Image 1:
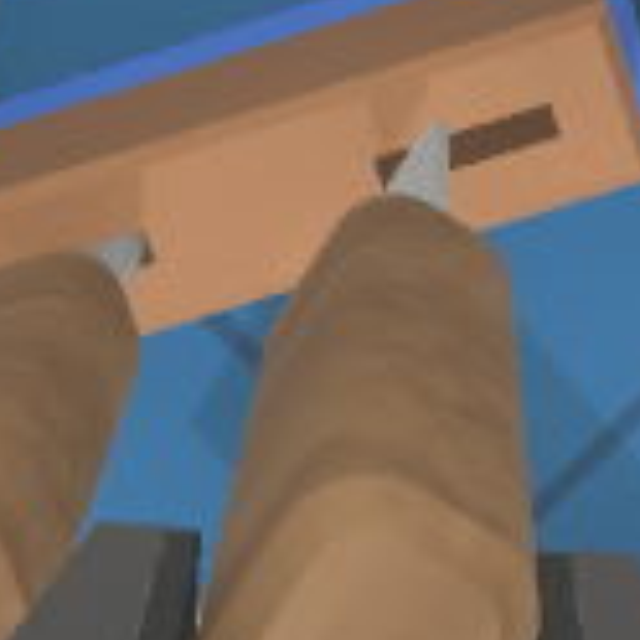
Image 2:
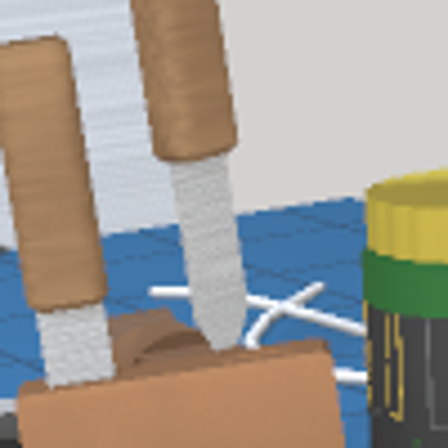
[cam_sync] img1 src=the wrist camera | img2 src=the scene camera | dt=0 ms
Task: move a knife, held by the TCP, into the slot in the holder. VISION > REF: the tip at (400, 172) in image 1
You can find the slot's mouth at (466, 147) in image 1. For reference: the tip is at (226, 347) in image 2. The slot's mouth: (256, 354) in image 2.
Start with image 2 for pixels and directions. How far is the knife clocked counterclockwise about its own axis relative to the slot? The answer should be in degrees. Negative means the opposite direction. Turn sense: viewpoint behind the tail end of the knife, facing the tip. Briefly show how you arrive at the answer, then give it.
Across its tip, its midline runs from (215, 351) to (237, 344)
Matched to the slot, that would run from (212, 349) to (241, 345)
So it's rolled about 40° counterclockwise
Answer: 40

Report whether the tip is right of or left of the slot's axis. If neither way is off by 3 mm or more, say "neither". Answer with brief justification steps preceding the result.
Tip at (226, 347), slot at (256, 354)
Gap along the axis ≈ 2.5 mm
Pushed straight in, it lands at (228, 358)
Its miss has a component of 28.4 px left
Scale that way ≈ 4.43 px/mm
Offset = 28.4 / 4.43 = 6.4 mm
Answer: Left

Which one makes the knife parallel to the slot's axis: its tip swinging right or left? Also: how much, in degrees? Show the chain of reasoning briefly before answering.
Tip at (226, 347)
50 mm back along its center line: (193, 130)
If it were straight, that would be at (193, 130)
The difference has a component of 0.1 px right
At about 4.5 px/mm, that's 0.1 / 4.5 = 0.0 mm
Its tail end leans asin(0.0 / 50) = 0° that way
Answer: 0°

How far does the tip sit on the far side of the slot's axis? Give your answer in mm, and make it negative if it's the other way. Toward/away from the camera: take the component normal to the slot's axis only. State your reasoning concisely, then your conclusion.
Image 2: tip at (226, 347), slot at (256, 354)
Image 1: tip at (400, 172), slot at (466, 147)
Let g be the gap along the axis, d the offset away from image 2's camera, and s the offset to the right in image 2
s ≈ -6.4 mm
In image 2 it looks 2.5 mm out along the axis: 0.97 g + 0.23 d = 2.5
In image 1 it looks 2.0 mm out along the axis: 0.25 g - 0.94 d - 0.25 s = 2.0
Solving: g = 2.5 mm, d = 0.2 mm
Answer: 0.2

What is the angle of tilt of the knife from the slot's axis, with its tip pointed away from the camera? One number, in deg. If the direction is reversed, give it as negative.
-1
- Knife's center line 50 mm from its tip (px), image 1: (386, 339)
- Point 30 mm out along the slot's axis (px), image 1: (471, 240)
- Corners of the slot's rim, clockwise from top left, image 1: (372, 158), (550, 102), (561, 136), (383, 192)
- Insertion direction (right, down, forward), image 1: [0.02, -0.19, 0.98]
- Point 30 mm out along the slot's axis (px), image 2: (236, 224)
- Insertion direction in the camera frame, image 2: [0.16, 0.97, 0.21]
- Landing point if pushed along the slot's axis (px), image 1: (400, 165)

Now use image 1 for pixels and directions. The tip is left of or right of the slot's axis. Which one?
Left

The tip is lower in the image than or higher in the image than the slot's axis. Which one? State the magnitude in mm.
Lower, 1.8 mm

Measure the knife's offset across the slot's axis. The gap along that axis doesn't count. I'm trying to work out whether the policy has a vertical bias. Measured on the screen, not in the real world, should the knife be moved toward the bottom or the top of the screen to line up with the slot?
Top

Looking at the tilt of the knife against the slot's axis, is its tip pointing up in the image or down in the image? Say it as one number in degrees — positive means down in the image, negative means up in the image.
1
